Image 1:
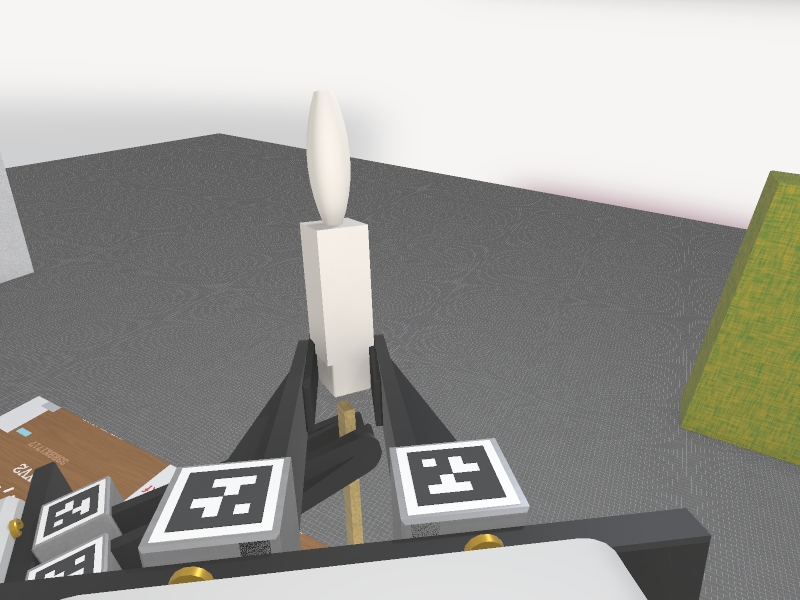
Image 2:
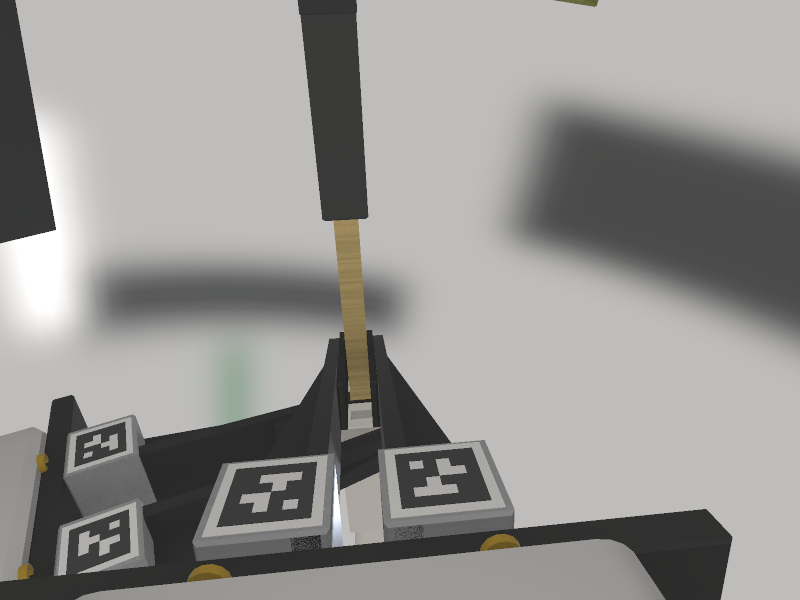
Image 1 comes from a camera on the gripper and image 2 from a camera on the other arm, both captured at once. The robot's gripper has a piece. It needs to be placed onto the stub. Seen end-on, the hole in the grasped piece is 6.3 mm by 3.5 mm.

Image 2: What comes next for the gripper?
It's lined up and straight, so push it straight on.

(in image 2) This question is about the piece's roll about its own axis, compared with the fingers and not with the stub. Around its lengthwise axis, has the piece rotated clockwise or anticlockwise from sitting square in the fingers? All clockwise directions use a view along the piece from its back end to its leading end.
Anticlockwise
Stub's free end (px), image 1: [345, 405]
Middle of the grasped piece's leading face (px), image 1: [344, 383]
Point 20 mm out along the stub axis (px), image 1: [340, 339]
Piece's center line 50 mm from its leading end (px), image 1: [331, 199]
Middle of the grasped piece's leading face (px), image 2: [361, 414]
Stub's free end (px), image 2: [360, 396]
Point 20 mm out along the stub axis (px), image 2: [364, 446]
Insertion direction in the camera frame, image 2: [-0.03, -0.87, -0.50]
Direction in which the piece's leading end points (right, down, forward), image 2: [-0.03, -0.87, -0.50]
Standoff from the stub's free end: 0.70 cm
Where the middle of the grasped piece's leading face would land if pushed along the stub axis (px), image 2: [359, 396]
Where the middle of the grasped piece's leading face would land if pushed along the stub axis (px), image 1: [346, 405]
